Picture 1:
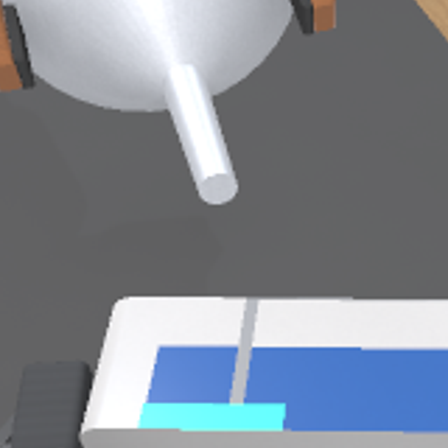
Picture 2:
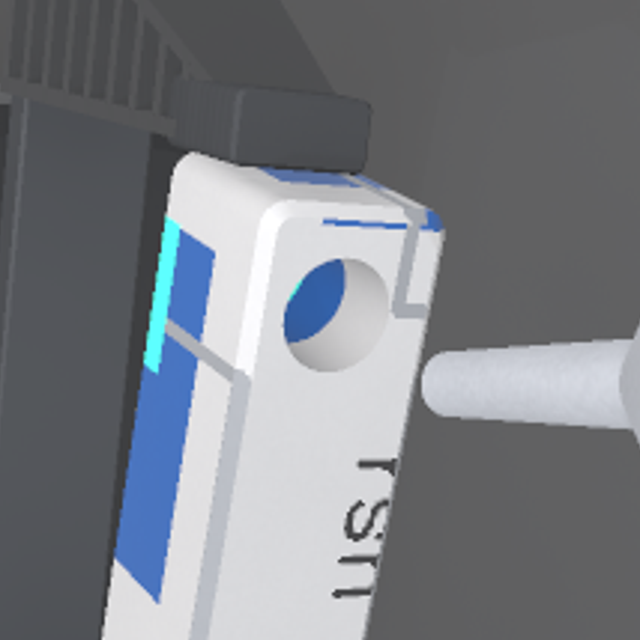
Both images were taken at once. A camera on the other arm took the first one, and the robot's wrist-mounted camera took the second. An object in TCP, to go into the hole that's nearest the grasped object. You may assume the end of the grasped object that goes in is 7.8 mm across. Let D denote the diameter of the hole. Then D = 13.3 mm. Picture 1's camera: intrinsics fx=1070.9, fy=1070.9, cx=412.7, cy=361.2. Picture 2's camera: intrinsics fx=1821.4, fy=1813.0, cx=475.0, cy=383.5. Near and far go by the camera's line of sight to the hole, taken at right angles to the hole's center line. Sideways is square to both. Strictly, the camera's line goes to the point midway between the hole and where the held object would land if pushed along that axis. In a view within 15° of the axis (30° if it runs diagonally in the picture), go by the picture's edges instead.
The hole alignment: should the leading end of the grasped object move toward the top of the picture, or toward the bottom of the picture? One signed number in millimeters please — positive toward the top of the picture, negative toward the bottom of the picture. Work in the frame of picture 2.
0
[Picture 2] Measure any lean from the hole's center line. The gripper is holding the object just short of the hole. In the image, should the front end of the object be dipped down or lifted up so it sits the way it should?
up
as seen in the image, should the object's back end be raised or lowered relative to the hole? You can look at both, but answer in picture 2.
it should be lowered.
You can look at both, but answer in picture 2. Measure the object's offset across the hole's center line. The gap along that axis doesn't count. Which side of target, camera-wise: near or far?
Near.
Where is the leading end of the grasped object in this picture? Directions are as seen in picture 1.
(218, 188)
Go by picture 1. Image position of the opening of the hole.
(210, 339)
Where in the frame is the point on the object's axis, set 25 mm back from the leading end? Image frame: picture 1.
(189, 100)
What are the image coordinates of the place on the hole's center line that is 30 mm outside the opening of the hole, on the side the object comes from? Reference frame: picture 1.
(235, 201)
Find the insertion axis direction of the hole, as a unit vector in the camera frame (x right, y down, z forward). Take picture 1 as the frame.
[-0.02, 0.77, -0.63]
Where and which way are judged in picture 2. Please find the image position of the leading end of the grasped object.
(448, 384)
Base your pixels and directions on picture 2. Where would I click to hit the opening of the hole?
(337, 315)
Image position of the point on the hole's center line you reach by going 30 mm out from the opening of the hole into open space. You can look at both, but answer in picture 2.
(484, 409)
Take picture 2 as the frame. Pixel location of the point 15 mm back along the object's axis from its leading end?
(543, 384)
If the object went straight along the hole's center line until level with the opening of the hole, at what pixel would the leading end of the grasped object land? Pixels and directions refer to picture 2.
(309, 296)
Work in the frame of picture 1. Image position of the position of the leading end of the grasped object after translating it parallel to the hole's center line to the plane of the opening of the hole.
(191, 321)
